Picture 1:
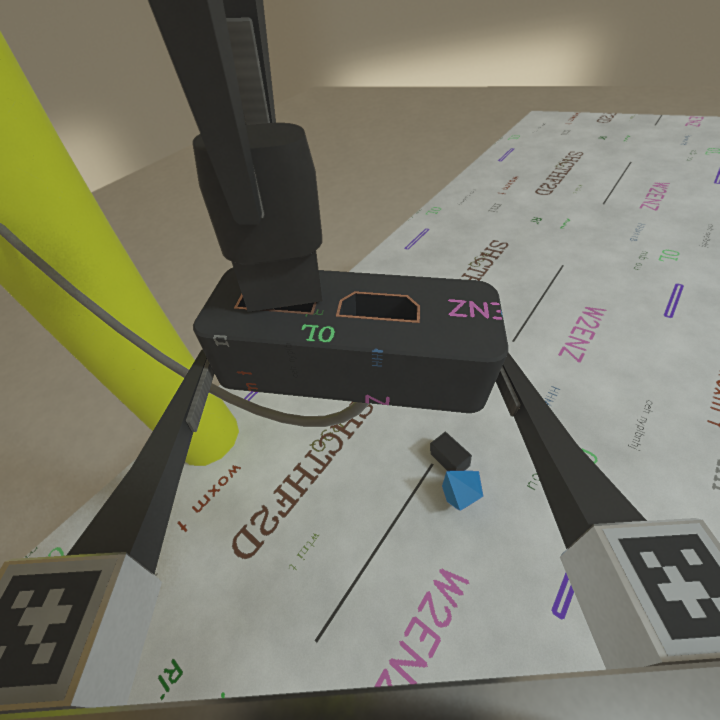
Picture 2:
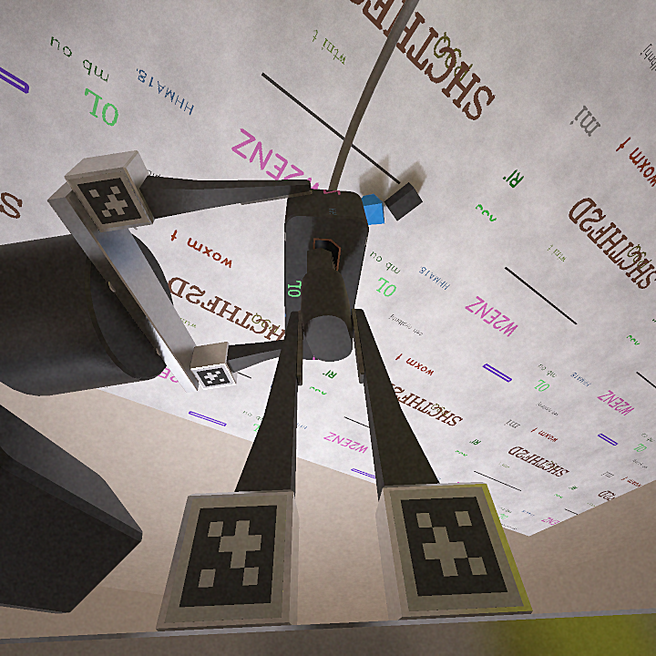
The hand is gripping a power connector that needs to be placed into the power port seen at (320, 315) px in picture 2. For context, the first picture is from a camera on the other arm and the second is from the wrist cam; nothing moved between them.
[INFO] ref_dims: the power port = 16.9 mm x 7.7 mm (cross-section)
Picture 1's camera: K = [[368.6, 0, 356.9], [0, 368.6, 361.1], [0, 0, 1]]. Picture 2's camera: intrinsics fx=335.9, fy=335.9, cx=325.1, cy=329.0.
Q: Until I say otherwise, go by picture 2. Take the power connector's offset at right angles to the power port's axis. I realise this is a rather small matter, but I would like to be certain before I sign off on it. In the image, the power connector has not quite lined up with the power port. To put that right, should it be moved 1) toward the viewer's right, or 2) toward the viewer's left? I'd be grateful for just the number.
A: 2
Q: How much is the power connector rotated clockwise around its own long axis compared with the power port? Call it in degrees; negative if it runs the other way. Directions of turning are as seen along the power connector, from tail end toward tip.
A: -19
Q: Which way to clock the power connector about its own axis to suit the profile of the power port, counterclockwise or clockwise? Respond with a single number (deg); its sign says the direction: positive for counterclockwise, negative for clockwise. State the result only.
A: -19
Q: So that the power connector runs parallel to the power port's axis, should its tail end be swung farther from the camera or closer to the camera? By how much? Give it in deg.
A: 0 deg
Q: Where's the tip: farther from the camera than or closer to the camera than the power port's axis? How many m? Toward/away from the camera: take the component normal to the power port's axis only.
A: Closer, 0.0214 m
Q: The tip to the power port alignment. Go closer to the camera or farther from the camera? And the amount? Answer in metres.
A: Farther, 0.0214 m
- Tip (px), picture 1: x=284, y=297
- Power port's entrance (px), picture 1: x=379, y=306
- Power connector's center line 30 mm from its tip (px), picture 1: x=253, y=153
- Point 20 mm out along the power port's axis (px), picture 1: x=382, y=221
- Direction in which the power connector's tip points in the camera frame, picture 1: [0.02, 0.66, 0.75]
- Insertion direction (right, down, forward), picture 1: [0.02, 0.66, 0.75]
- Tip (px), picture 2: x=324, y=268
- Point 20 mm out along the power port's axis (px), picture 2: x=321, y=355
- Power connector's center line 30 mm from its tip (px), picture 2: x=328, y=333
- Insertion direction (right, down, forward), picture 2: [-0.03, -0.71, 0.71]
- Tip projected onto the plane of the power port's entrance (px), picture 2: x=324, y=267
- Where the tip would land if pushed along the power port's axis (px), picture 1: x=285, y=299
